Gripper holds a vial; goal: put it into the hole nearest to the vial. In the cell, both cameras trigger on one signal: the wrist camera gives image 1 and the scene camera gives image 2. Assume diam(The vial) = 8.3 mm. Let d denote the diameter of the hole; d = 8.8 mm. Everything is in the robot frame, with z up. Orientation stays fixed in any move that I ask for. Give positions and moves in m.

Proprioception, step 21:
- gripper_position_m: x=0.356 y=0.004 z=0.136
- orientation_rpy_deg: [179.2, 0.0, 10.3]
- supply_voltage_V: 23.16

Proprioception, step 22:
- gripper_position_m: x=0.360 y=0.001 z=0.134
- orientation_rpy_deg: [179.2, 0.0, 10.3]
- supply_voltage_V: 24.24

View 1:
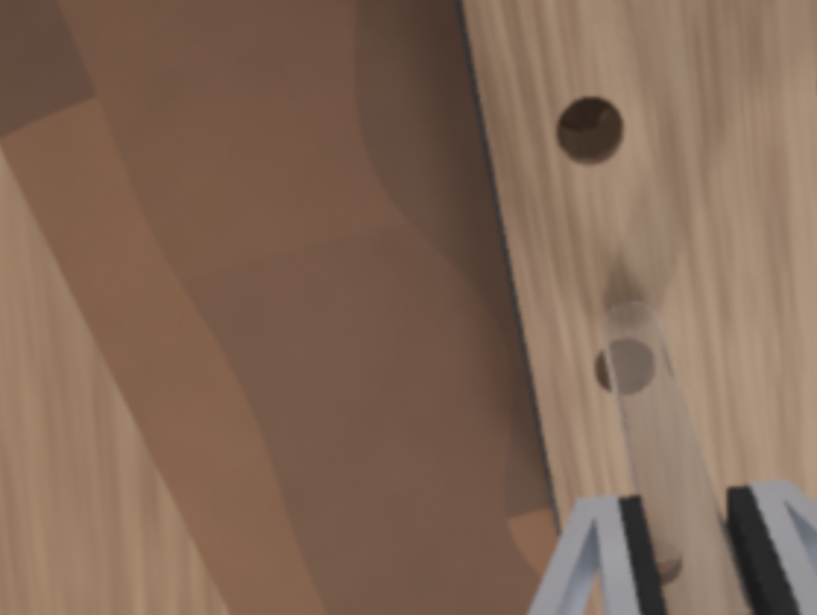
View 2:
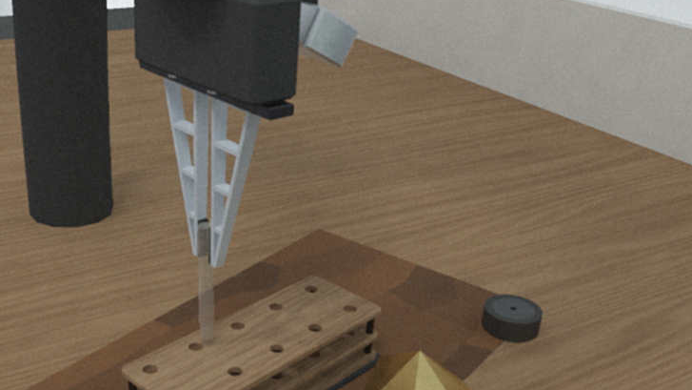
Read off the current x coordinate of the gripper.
0.360 m
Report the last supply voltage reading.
24.24 V
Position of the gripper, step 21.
x=0.356 y=0.004 z=0.136
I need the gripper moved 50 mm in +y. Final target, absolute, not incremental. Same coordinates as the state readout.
x=0.360 y=0.051 z=0.134
